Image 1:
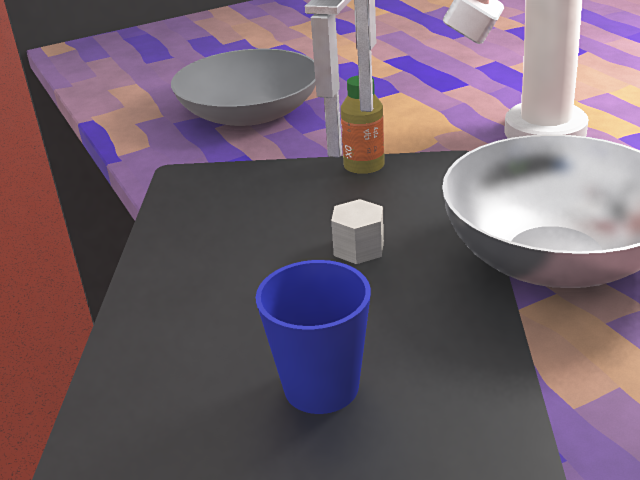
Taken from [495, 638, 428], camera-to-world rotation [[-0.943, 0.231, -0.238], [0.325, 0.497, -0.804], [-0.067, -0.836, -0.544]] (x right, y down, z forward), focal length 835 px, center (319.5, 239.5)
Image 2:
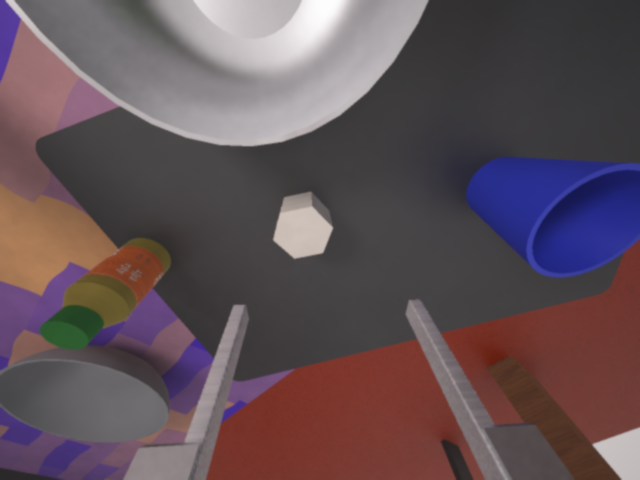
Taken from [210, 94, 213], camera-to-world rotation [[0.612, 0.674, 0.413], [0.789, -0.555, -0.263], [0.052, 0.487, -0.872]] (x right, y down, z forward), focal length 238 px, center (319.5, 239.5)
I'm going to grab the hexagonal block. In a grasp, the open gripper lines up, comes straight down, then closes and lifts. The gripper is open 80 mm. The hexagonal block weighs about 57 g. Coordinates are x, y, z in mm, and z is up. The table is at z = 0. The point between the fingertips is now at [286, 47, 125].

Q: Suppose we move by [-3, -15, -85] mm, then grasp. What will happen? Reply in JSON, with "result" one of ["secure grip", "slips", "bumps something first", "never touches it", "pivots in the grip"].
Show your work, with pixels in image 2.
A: Open fingertips: [253, 239] and [350, 238]
Their height above the table: 40 mm
Way in: clear.
Between the pads: nothing. They close 2 mm short of it.
Answer: {"result": "never touches it"}

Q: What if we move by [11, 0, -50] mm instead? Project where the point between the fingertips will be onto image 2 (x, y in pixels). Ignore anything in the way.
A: [332, 264]

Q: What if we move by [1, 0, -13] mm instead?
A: [328, 292]

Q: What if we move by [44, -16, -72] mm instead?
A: [337, 284]

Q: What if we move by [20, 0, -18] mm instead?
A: [346, 305]

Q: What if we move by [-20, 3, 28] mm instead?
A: [307, 328]

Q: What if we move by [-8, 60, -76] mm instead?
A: [380, 180]

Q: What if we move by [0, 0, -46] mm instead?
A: [322, 257]

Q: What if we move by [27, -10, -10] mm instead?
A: [341, 329]
